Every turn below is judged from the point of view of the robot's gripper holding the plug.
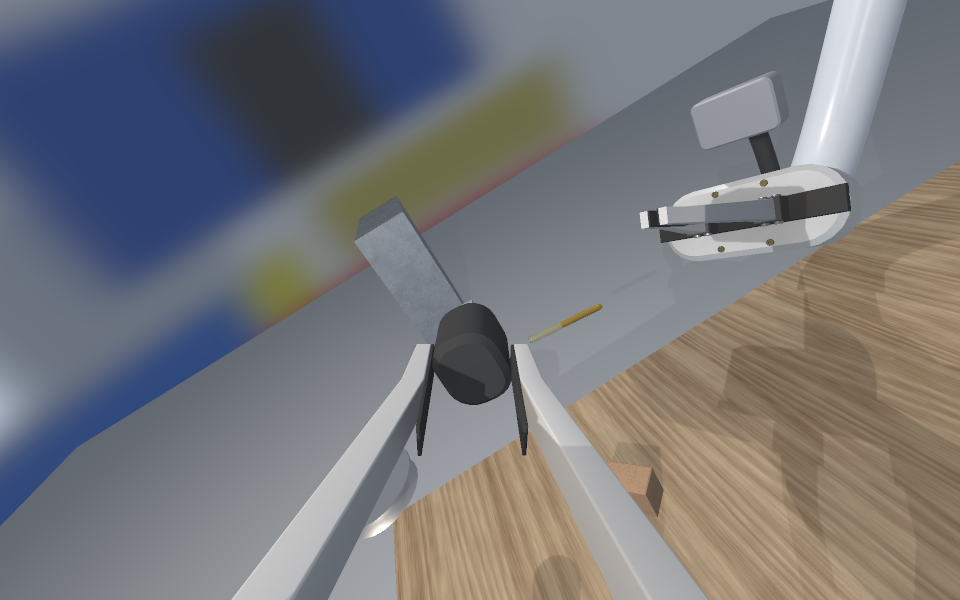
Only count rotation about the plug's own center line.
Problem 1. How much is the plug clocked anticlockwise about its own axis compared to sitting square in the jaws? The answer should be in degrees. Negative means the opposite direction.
29
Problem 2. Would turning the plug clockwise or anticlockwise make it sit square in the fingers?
clockwise
